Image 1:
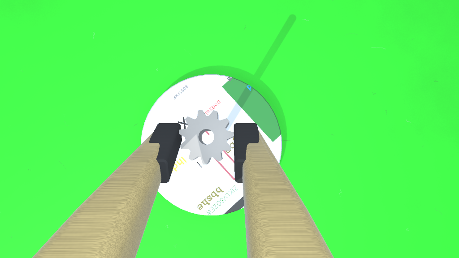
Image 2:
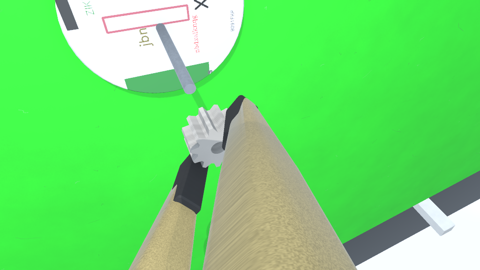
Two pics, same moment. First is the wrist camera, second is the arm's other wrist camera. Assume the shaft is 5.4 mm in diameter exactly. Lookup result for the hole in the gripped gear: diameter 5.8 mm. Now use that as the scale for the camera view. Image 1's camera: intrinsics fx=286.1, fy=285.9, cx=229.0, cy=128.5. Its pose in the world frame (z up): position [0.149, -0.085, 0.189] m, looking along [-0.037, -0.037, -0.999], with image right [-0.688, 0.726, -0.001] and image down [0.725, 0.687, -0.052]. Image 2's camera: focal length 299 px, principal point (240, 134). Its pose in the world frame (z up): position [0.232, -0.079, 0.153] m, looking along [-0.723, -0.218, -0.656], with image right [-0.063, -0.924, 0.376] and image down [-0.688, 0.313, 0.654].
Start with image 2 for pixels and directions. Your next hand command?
It's lined up and straight, so push it straight on.
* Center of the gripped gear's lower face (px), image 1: (208, 137)
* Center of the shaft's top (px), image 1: (212, 138)
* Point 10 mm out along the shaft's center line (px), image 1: (211, 138)
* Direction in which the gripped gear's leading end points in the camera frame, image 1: [0.00, 0.06, 1.00]
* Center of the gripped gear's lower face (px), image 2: (208, 126)
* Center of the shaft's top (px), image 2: (190, 89)
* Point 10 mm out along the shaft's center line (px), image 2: (196, 102)
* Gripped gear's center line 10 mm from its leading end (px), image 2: (216, 144)
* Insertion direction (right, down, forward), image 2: [-0.38, -0.65, 0.66]
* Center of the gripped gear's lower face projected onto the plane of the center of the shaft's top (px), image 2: (190, 88)
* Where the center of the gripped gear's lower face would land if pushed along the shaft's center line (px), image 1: (212, 138)
